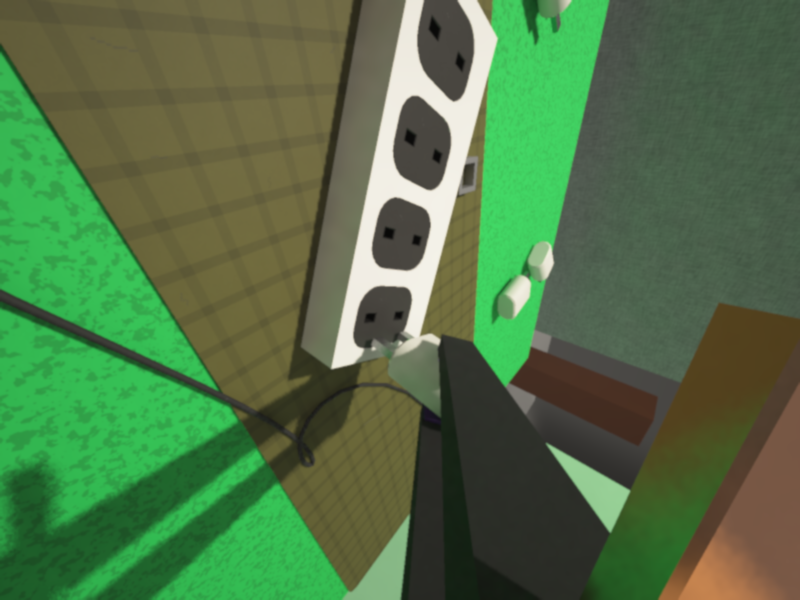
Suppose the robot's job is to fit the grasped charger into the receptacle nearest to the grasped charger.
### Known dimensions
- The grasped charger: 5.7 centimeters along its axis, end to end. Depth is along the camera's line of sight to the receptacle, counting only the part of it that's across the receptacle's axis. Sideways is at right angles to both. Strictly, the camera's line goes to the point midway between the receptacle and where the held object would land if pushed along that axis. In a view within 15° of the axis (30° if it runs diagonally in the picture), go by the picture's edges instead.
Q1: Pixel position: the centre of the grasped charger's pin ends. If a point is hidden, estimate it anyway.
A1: [389, 337]
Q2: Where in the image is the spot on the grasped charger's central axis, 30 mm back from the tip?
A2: [433, 369]
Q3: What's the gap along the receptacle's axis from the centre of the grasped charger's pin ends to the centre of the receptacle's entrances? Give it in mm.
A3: 2 mm
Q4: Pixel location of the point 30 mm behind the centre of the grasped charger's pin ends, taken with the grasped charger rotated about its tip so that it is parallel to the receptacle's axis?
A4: [434, 360]
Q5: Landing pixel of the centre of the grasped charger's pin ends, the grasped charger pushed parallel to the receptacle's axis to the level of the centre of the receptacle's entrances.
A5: [385, 335]
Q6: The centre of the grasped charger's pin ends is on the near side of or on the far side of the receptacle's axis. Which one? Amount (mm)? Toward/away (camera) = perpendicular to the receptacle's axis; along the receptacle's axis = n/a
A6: far side, 8 mm
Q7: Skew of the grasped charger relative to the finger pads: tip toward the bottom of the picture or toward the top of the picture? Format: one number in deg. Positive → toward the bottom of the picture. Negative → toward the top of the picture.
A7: -10
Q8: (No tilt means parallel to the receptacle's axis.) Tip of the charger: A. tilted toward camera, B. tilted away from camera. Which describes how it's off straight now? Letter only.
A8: A
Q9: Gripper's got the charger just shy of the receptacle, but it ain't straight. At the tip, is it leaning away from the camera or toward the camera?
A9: Toward
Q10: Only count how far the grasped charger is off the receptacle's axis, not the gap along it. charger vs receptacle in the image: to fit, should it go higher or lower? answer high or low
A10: high
